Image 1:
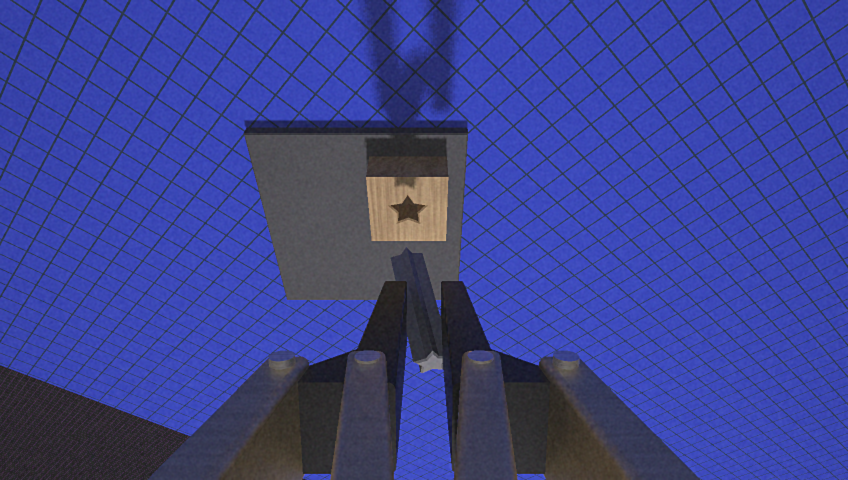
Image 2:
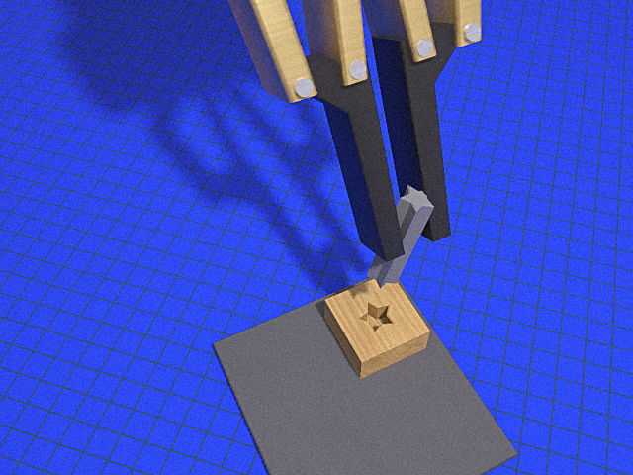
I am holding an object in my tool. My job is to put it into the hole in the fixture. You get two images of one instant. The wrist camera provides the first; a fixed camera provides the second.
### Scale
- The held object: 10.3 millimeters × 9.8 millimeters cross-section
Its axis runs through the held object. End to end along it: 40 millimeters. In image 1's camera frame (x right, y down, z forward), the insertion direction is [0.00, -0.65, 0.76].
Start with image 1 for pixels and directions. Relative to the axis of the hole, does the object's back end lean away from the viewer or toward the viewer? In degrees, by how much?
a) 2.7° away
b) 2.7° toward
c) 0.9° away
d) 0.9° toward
a

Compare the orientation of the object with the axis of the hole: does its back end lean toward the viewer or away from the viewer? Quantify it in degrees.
Away, 2.7°

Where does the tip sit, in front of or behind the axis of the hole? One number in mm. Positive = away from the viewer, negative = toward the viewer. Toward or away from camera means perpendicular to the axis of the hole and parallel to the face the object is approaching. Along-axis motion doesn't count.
-0.1

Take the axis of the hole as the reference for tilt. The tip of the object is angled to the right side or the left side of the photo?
It is angled to the left side.

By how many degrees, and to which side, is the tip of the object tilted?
11.7° to the left

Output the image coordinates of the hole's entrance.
[408, 210]

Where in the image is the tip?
[406, 257]

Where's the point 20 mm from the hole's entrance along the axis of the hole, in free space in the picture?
[406, 247]

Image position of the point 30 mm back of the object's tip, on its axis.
[425, 333]

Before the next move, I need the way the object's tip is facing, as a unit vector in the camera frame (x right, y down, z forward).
[-0.20, -0.68, 0.71]

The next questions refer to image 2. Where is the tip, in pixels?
[381, 276]

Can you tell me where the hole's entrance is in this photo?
[376, 315]

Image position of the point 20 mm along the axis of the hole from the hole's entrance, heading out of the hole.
[380, 285]

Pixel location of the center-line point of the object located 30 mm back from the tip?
[407, 219]

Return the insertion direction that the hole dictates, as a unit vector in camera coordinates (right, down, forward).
[0.01, 0.61, 0.80]

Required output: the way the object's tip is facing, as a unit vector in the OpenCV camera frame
[-0.19, 0.62, 0.76]

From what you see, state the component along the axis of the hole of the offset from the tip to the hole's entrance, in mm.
25.1 mm

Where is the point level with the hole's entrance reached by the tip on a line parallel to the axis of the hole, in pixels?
[376, 314]

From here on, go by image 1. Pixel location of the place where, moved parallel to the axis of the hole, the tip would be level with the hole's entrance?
[408, 210]

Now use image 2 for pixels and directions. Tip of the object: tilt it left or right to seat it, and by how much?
Right by 11.3°

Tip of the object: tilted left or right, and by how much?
Left by 11.3°
